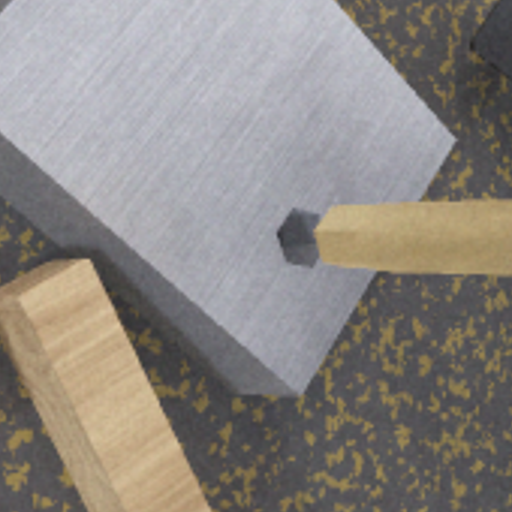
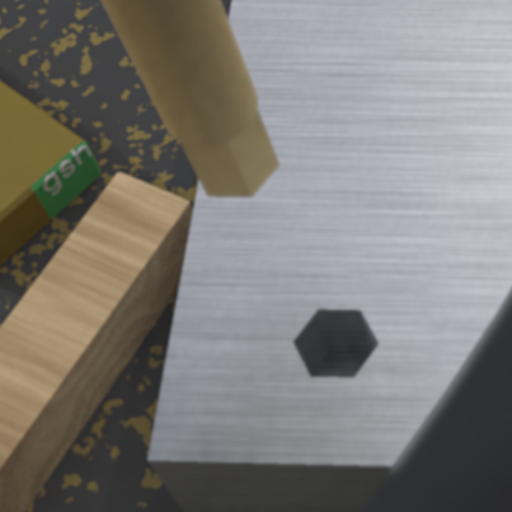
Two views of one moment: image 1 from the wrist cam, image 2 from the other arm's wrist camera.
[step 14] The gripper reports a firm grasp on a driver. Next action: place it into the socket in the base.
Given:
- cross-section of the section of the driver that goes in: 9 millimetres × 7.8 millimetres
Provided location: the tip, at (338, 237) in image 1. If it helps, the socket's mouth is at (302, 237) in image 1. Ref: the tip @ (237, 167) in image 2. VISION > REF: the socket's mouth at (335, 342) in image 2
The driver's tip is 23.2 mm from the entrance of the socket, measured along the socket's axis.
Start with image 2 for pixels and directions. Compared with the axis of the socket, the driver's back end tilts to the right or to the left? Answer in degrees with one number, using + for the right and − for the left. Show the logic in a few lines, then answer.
Tip at (237, 167)
20 mm back along its center line: (180, 39)
If it were straight, that would be at (194, 38)
The difference has a component of 14.4 px to the left
At about 11.61 px/mm, that's 14.4 / 11.61 = 1.2 mm
Its back end leans asin(1.2 / 20) = 3° that way, so its tip points to the right
Final answer: -3

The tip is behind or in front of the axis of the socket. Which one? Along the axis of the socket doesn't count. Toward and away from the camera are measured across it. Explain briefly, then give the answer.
Image 2: tip at (237, 167), socket at (335, 342)
Image 1: tip at (338, 237), socket at (302, 237)
Let g be the gap along the axis, d the offset away from image 2's camera, and s the offset to the right in image 2
s ≈ -4.6 mm
In image 2 it looks 19.8 mm out along the axis: 0.46 g + 0.89 d + 0.03 s = 19.8
In image 1 it looks 4.7 mm out along the axis: 0.6 g - 0.74 d + 0.3 s = 4.7
Solving: g = 23.1 mm, d = 10.5 mm
Final answer: Behind

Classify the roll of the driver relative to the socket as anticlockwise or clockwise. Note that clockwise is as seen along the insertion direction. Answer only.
Clockwise
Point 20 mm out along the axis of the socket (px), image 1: (387, 230)
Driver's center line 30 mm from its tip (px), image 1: (486, 237)
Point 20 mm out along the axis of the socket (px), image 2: (312, 254)
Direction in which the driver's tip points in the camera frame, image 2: [0.07, 0.51, 0.86]
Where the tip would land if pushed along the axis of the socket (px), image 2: (274, 279)
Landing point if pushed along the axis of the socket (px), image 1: (239, 245)
